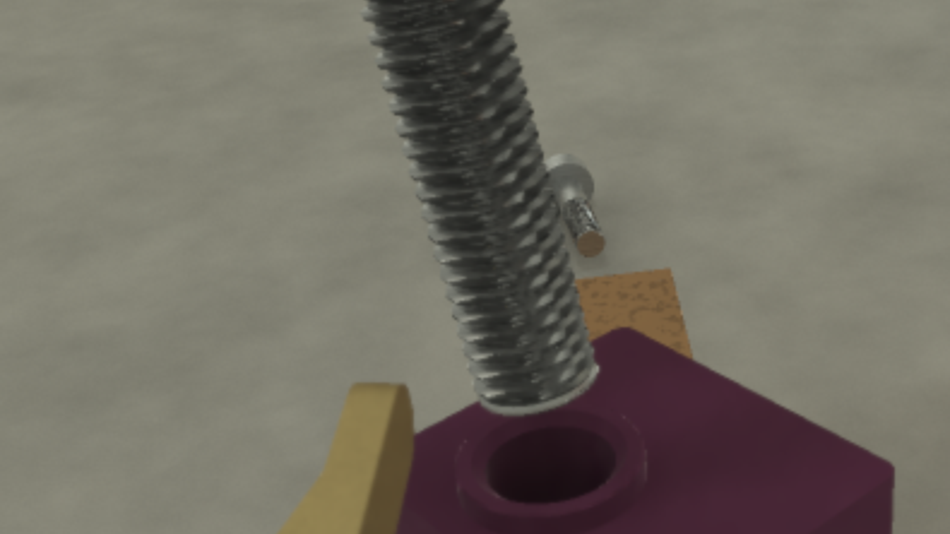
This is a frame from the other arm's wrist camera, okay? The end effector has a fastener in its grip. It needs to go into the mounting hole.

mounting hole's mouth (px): [549, 454]
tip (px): [538, 385]
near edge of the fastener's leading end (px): [541, 412]
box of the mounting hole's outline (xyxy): [483, 416, 614, 495]
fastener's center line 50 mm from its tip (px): [452, 74]
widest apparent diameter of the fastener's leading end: 115 px
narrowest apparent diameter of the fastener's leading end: 51 px
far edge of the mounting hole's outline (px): [543, 417]
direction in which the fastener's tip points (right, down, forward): [0.19, 0.84, 0.51]
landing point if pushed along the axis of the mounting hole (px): [547, 444]
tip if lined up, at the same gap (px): [540, 395]

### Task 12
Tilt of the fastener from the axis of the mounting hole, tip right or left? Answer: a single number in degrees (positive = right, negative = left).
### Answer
6

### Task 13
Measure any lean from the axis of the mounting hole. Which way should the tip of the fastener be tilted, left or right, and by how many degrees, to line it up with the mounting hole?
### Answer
Left, 6 degrees

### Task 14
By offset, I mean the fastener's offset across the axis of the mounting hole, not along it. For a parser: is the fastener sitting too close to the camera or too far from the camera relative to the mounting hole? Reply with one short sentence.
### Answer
It is too far from the camera.

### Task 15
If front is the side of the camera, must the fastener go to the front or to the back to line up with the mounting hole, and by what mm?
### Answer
To the front, 3 mm.

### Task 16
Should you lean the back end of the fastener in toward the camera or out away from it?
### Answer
toward

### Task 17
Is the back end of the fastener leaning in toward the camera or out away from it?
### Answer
away
